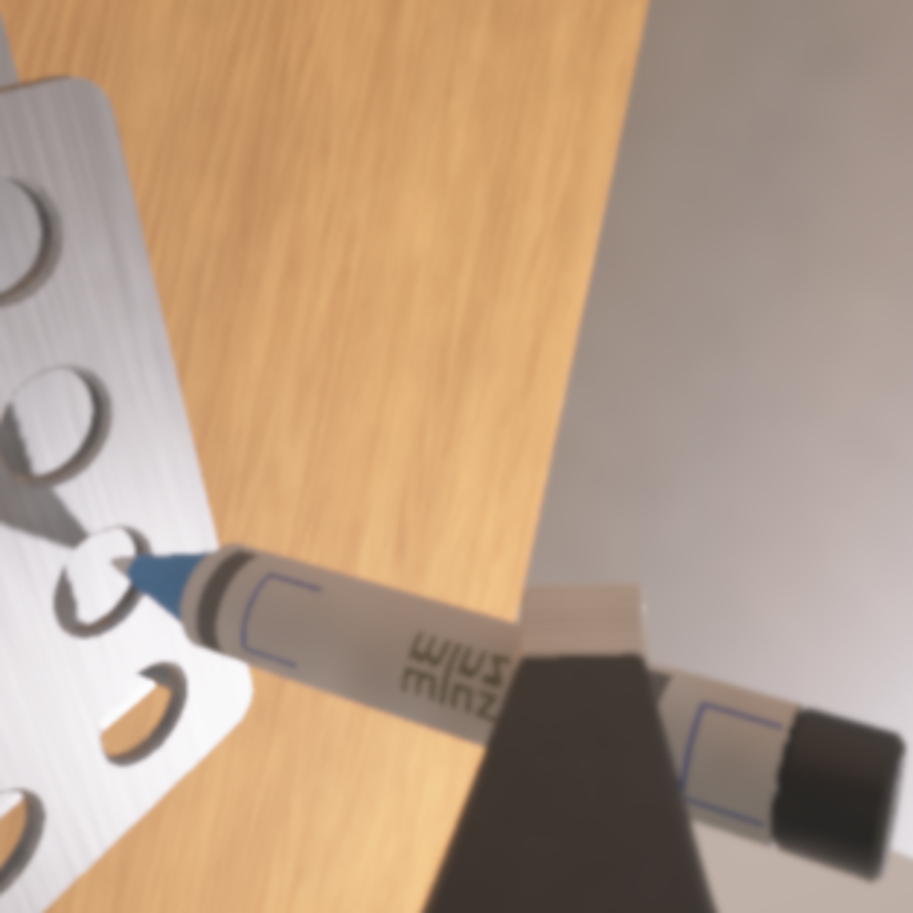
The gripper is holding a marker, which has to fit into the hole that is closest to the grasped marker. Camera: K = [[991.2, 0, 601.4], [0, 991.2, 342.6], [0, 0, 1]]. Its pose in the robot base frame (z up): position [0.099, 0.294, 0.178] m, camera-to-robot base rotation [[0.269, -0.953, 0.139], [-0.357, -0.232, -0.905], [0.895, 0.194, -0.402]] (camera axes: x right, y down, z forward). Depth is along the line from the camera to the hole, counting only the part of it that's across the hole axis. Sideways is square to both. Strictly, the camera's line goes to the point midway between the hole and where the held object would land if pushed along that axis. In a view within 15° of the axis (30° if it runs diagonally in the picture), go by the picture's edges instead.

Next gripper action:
Swing the marker's back end 3.1 deg toward the bottom of the picture, pivoting on its leading end. Move the marker 3.4 mm toward the bottom of the picture and 2.2 mm to the far side. Then push it straight in.

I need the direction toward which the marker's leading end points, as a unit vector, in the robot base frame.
[-0.06, 0.00, -1.00]

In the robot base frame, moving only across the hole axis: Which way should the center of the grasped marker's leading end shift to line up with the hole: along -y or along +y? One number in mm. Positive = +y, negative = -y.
-1.2

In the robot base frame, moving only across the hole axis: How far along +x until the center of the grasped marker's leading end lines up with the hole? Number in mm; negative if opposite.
-3.8

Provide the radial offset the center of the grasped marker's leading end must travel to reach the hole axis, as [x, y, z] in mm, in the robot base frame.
[-3.8, -1.2, 0.0]
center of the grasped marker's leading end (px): [113, 561]
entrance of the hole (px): [105, 581]
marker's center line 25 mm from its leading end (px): [229, 598]
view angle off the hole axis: 45.4 deg
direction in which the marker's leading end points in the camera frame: [-0.91, -0.14, 0.40]
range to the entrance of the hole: 18.7 cm
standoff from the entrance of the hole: 1.5 mm
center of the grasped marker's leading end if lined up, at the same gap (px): [112, 584]
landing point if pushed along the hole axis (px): [107, 558]
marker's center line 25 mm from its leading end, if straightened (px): [226, 607]
